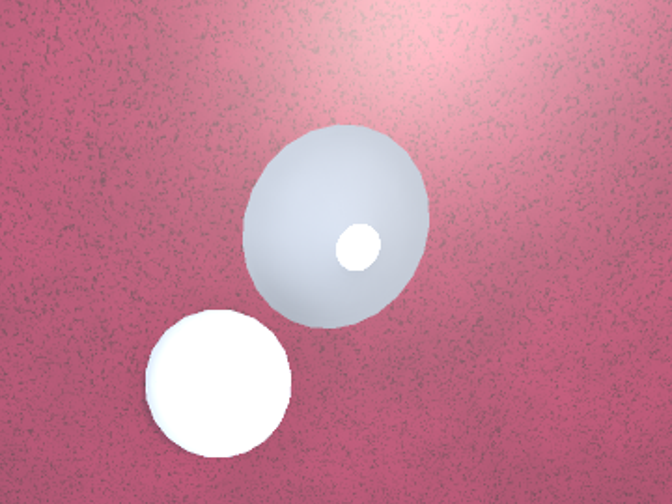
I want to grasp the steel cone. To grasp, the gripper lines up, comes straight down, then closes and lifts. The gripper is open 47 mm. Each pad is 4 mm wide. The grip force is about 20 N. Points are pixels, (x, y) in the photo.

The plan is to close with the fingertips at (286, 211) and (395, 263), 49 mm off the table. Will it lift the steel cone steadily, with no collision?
No.
